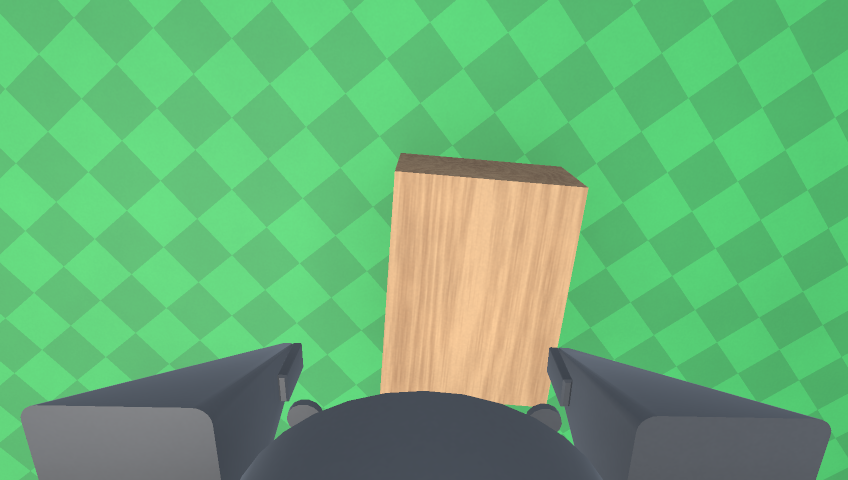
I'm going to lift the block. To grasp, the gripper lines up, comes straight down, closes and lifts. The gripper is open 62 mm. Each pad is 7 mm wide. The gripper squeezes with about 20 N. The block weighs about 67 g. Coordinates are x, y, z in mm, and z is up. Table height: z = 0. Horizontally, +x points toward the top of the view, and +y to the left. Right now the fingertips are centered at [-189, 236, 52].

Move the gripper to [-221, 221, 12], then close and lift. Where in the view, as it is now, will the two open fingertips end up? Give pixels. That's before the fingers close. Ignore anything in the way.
[379, 370] and [556, 373]

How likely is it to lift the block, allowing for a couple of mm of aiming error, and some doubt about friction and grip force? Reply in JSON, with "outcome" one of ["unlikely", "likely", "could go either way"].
{"outcome": "could go either way"}

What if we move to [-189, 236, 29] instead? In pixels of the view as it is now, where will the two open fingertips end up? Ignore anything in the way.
[321, 312] and [530, 316]

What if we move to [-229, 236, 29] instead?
[329, 422] and [521, 425]
